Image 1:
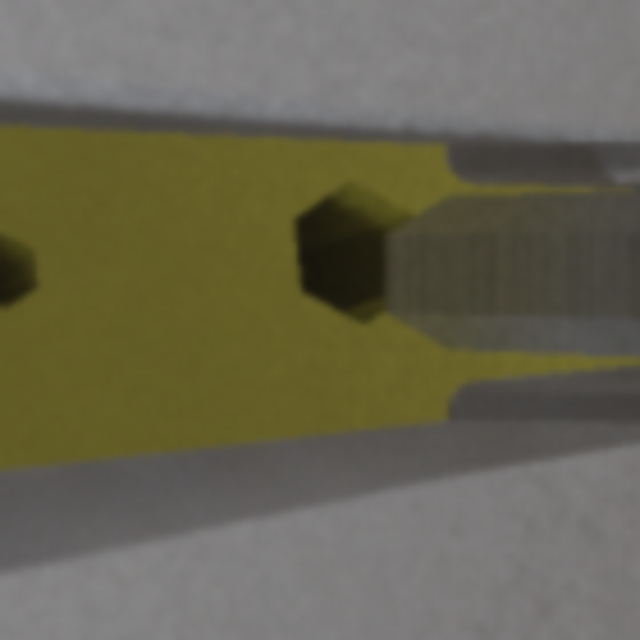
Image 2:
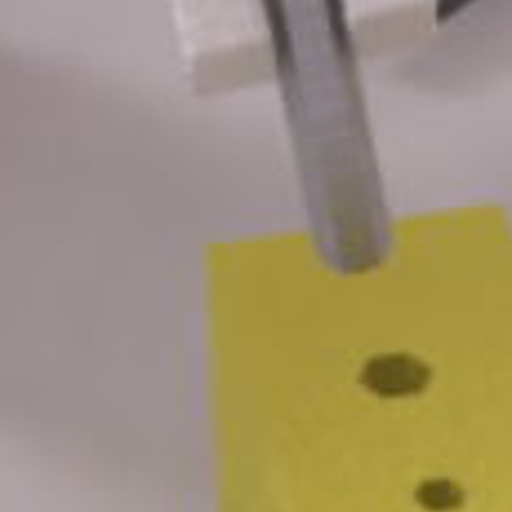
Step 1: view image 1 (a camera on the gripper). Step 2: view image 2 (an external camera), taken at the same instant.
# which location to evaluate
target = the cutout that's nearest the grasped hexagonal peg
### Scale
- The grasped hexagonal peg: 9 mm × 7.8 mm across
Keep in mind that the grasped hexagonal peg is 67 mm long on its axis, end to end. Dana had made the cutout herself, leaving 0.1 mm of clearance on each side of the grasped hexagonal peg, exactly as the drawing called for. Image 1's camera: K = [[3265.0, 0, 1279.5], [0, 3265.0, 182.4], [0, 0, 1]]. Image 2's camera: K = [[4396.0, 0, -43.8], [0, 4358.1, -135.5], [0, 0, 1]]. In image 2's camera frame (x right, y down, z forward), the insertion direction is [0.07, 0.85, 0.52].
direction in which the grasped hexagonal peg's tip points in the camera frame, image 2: [0.22, 0.81, 0.54]

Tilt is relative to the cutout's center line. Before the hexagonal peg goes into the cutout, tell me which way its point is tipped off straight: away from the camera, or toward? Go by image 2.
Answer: Away

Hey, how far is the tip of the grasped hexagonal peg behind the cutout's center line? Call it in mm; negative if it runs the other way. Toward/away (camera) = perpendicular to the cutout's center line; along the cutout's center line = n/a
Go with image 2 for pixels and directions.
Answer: 1.7
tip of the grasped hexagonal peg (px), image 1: (449, 272)
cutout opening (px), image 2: (395, 375)
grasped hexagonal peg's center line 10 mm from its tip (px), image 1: (534, 273)
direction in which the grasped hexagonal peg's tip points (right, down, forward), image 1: [-0.67, 0.02, 0.74]
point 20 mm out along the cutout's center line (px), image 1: (506, 200)
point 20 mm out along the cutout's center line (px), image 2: (392, 237)
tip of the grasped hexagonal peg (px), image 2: (356, 250)
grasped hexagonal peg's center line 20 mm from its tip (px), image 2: (326, 115)
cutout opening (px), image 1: (358, 252)

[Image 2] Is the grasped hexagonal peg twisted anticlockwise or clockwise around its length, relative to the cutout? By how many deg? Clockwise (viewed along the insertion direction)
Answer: 2.0° clockwise
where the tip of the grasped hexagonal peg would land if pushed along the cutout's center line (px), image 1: (325, 312)
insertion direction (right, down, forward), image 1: [-0.64, 0.17, 0.75]
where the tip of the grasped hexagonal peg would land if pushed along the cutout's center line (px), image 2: (359, 366)

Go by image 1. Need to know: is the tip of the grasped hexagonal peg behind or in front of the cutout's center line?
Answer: in front
